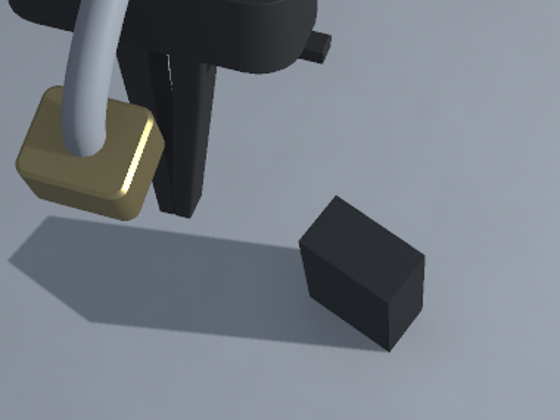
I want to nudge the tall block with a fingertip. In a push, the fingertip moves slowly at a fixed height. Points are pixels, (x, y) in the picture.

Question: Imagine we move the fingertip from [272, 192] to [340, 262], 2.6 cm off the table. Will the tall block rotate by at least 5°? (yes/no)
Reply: no
